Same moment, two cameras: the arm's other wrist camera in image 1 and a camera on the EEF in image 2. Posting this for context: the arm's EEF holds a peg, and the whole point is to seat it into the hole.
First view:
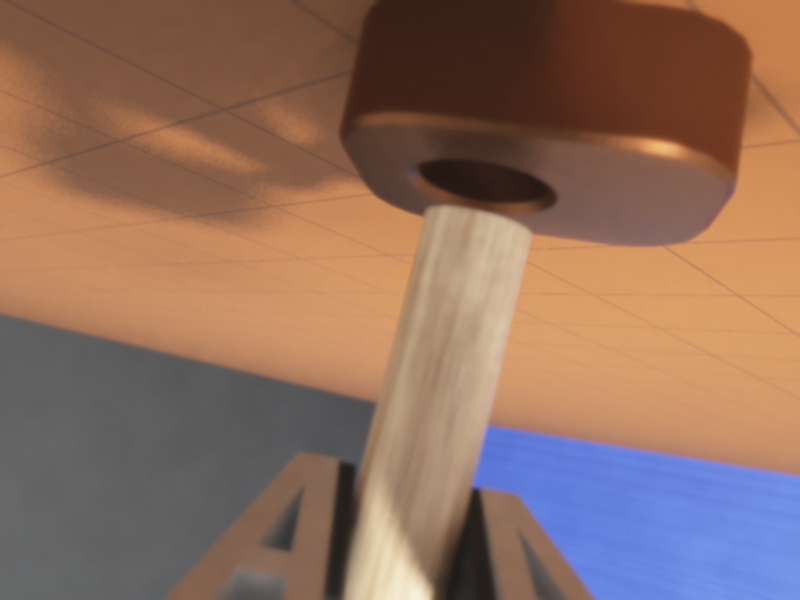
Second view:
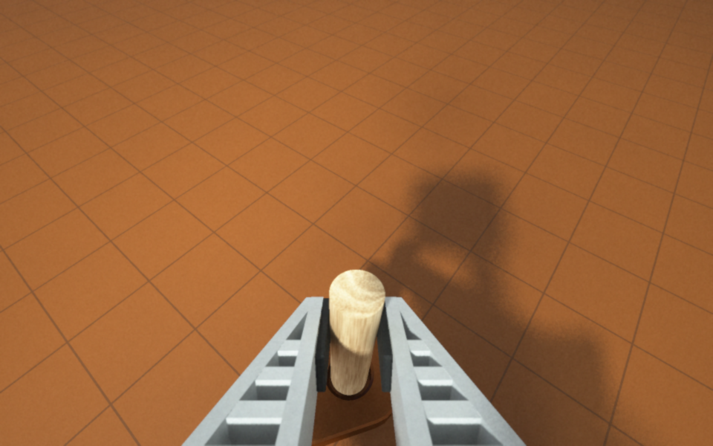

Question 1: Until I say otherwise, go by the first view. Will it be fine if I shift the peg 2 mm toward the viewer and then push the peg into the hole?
No. That move goes the wrong way. Swing the peg's back end 3 degrees to the right and 4 degrees toward the viewer, pivoting on its tip. Shift the peg 2 mm away from the viewer. Then slide it straight in.
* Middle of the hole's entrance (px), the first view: (481,188)
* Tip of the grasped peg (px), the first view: (478,223)
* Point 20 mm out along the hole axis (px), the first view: (448,367)
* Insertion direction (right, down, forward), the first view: [0.19, -0.97, 0.17]
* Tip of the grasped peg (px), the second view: (349,375)
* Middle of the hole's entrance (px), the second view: (349,372)
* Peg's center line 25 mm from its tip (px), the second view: (352,343)
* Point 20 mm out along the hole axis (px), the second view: (348,354)
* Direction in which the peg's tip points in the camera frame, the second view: [-0.04, 0.68, 0.74]
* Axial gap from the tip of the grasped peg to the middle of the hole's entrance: 5 mm
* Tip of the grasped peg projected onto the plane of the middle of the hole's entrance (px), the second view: (349,378)
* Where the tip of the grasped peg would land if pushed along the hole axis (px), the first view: (485,183)
